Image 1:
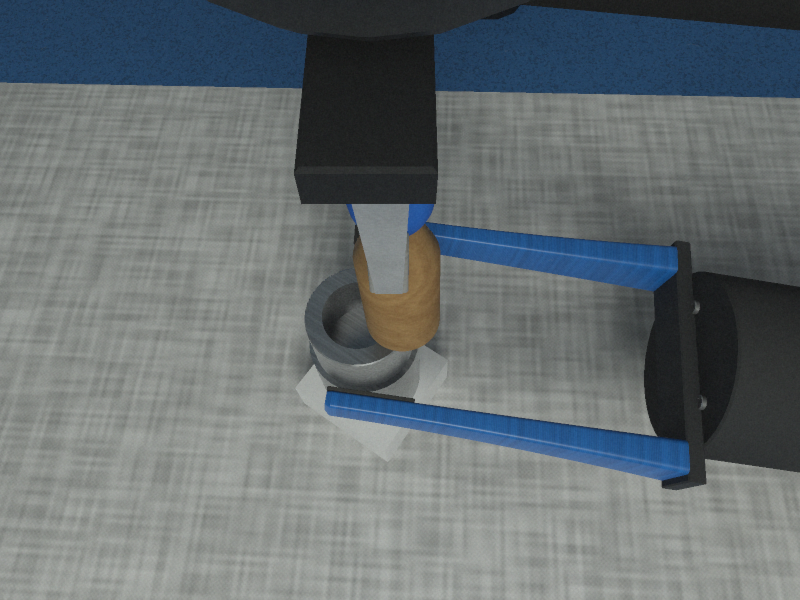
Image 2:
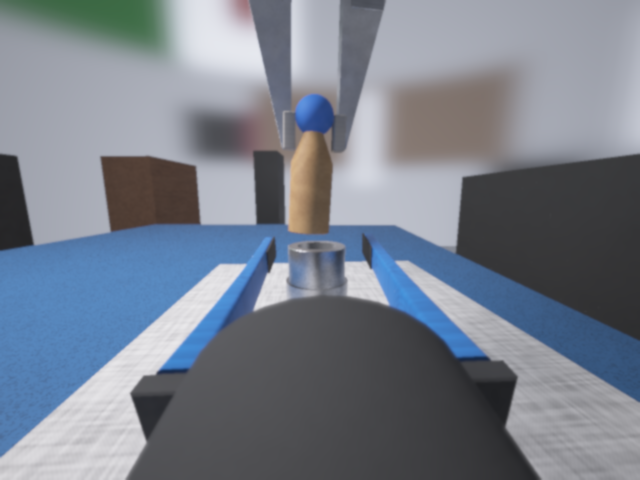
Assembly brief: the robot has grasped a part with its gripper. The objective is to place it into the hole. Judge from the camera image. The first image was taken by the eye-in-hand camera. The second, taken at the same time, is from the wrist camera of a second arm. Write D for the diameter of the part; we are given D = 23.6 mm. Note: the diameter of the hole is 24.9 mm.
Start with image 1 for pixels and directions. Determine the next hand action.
Tilt the part's rear end 3.6 degrees toward the camera, pivoting on its lower end. Shift the part 14.4 mm left and 9.0 mm away from the camera. Then push it straight in.
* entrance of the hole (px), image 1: (358, 314)
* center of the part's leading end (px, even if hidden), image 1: (403, 318)
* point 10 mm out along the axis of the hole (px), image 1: (355, 302)
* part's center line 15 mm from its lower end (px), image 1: (400, 295)
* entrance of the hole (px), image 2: (316, 245)
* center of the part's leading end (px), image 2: (308, 231)
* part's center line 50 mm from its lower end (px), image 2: (313, 141)
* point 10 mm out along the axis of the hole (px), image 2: (316, 230)
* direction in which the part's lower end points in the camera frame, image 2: [-0.06, 0.99, 0.15]
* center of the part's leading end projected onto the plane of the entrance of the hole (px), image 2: (308, 250)
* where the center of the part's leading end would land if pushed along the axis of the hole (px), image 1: (404, 331)
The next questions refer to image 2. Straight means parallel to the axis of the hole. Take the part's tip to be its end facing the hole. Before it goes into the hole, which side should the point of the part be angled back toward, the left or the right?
It should be angled back toward the right.
